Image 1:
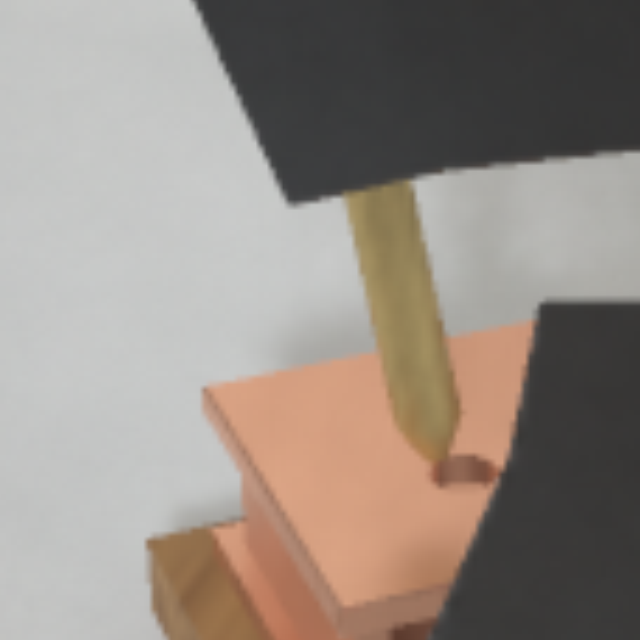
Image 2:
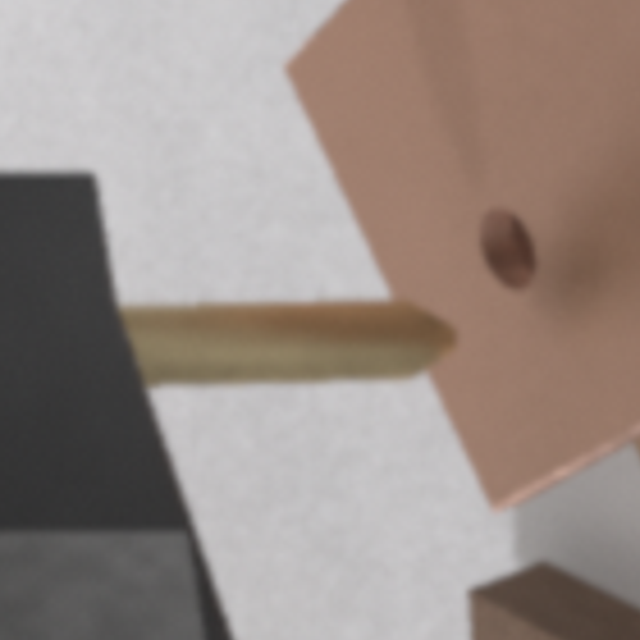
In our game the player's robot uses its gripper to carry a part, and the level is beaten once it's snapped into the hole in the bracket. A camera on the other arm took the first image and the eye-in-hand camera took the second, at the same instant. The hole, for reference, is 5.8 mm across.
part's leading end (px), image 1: [437, 458]
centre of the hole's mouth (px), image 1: [463, 473]
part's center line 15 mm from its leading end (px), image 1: [398, 280]
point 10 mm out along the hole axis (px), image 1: [461, 368]
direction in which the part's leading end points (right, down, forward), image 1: [0.17, 0.94, 0.29]
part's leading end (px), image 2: [451, 338]
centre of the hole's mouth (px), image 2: [507, 248]
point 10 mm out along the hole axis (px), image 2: [387, 286]
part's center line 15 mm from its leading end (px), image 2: [241, 343]
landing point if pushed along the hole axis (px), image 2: [506, 320]
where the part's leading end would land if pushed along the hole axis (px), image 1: [438, 506]
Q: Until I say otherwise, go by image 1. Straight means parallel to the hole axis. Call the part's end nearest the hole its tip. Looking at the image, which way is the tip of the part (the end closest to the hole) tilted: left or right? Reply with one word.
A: right
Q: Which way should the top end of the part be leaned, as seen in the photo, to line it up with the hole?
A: Right
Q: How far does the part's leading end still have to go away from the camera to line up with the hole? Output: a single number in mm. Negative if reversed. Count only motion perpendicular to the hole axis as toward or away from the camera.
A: +5.0
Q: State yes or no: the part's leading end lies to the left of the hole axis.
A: yes
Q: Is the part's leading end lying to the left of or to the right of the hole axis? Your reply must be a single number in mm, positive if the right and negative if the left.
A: -2.1
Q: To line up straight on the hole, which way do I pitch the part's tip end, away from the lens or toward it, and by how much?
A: Away from the lens, 14.0°
